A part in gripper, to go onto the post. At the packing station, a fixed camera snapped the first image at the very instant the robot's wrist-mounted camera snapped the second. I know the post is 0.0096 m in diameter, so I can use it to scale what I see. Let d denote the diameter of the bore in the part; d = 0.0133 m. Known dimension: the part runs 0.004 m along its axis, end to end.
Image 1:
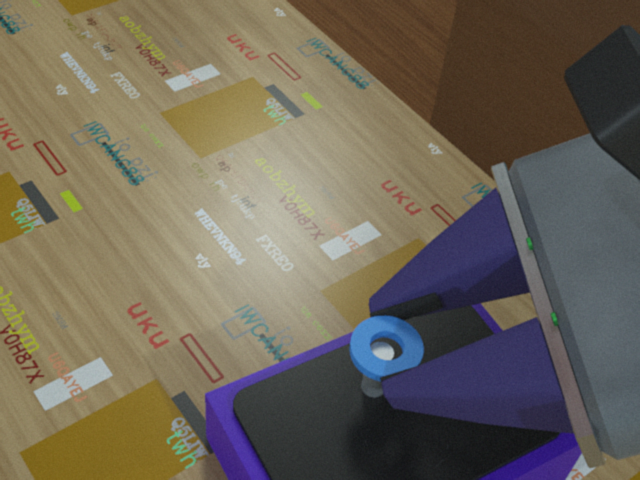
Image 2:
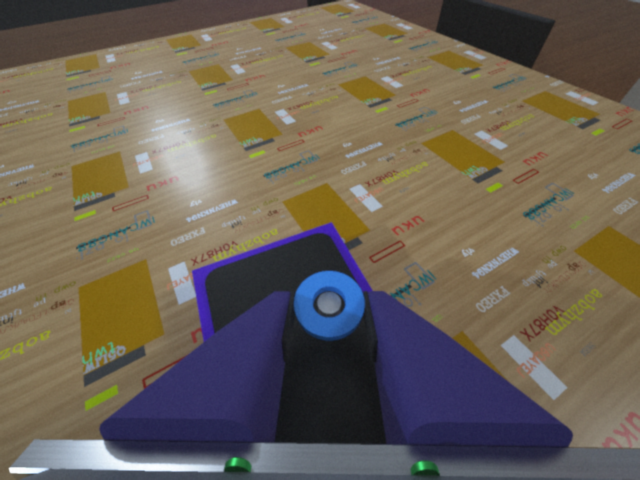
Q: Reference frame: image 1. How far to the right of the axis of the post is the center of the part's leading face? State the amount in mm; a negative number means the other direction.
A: 1.6

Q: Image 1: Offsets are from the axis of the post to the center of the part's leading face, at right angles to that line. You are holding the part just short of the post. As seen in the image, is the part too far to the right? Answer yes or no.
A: Yes

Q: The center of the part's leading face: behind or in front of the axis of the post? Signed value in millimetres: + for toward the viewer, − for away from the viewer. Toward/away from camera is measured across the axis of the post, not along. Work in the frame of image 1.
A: -0.5
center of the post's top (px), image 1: (381, 352)
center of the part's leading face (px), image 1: (385, 351)
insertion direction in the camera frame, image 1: [-0.08, 0.66, 0.75]
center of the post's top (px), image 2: (329, 302)
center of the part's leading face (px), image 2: (329, 306)
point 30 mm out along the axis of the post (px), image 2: (329, 262)
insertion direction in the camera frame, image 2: [0.03, 0.62, 0.78]
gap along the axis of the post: 0.2 mm
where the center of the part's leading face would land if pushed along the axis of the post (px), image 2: (329, 306)
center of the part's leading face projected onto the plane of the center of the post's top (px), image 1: (385, 352)
